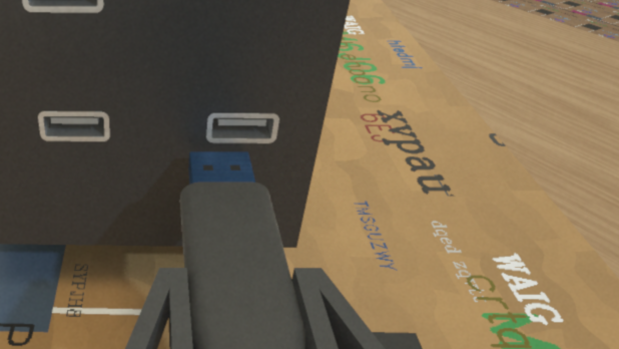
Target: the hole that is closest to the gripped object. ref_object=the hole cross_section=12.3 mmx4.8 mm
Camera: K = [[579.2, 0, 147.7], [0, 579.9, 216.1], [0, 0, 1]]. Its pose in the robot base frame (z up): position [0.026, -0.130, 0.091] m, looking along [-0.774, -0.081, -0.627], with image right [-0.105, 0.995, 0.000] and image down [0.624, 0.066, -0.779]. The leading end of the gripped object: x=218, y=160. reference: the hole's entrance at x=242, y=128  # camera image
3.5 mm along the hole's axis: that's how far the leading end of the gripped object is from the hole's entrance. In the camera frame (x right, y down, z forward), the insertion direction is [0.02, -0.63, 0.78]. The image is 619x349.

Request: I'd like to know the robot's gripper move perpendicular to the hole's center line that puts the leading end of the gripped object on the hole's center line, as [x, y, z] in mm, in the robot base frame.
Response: [-0.4, 4.8, 5.5]
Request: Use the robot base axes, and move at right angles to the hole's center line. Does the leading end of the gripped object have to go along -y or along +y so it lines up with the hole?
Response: +y
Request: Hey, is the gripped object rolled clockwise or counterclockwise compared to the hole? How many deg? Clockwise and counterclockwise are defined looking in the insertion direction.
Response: 0°
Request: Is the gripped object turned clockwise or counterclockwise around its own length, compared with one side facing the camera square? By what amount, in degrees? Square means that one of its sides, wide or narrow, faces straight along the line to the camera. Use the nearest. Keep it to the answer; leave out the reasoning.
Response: clockwise, 12°
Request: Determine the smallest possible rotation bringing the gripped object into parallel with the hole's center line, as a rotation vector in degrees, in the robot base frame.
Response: [0, -1, -1]
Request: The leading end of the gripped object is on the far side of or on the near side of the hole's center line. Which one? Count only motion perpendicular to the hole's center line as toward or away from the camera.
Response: far side
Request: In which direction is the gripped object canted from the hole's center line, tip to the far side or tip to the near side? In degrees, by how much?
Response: near side, 1°
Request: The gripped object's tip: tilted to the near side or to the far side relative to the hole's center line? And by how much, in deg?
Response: near side, 1°
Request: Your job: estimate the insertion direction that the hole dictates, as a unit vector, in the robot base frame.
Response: [-1.00, -0.08, 0.00]
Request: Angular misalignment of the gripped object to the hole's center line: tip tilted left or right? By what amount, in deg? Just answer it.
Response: left, 1°
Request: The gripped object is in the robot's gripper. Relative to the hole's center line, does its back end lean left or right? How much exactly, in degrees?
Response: right, 1°
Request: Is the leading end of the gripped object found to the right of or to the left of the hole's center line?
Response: left
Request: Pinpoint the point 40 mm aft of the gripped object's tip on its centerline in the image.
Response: x=242, y=310
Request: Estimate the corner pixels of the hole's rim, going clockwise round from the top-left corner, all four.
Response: x=212, y=117, x=274, y=118, x=271, y=138, x=211, y=138
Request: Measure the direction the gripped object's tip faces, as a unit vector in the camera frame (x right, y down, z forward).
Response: [0.00, -0.64, 0.77]
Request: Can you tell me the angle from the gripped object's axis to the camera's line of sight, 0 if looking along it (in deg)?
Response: 35°
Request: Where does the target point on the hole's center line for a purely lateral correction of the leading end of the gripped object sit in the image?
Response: x=244, y=137
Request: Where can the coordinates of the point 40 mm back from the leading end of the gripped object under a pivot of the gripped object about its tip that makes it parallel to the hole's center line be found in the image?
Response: x=237, y=307
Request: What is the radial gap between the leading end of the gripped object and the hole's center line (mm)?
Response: 7 mm
